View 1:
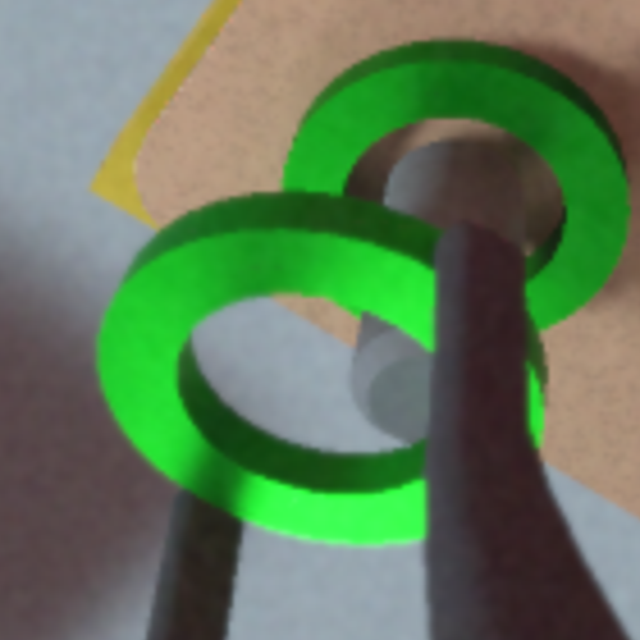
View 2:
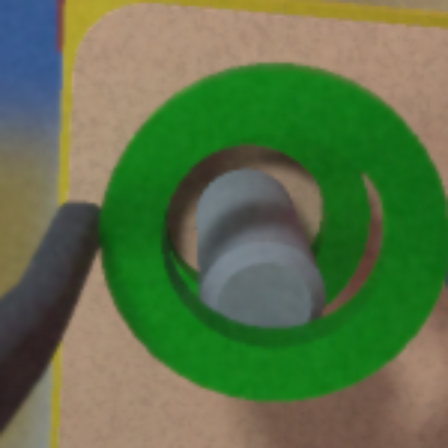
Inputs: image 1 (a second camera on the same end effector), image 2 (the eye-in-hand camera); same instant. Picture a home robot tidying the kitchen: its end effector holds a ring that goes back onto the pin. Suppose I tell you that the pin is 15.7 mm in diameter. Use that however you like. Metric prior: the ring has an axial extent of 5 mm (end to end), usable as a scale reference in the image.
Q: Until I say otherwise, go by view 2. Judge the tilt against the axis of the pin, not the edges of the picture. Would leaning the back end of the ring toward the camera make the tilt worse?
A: Yes
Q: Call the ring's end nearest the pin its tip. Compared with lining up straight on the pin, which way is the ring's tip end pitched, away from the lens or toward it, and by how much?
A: Away from the lens, 1.9°
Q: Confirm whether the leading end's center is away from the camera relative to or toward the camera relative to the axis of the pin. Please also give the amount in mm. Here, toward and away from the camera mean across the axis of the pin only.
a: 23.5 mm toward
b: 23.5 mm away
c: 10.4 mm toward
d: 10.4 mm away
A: c
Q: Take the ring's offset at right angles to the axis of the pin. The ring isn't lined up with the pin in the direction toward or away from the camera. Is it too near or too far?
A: Too near
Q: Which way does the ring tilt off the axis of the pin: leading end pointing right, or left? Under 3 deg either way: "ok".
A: Right
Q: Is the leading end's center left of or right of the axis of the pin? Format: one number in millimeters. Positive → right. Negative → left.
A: 3.5
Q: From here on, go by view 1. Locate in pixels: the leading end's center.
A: (329, 359)
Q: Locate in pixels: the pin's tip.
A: (430, 403)
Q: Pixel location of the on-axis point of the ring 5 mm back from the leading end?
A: (317, 401)
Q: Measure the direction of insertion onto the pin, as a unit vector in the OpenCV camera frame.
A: [0.10, -0.56, 0.82]
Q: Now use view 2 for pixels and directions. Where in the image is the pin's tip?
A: (264, 307)
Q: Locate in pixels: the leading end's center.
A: (274, 228)
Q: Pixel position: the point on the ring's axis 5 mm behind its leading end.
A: (275, 243)
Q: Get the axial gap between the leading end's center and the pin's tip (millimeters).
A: 2.0 mm
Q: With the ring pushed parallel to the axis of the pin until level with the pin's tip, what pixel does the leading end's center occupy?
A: (273, 222)
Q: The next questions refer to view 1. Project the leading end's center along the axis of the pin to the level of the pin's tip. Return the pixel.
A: (332, 344)
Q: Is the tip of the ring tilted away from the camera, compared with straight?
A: No
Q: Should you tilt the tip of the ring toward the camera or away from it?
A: away
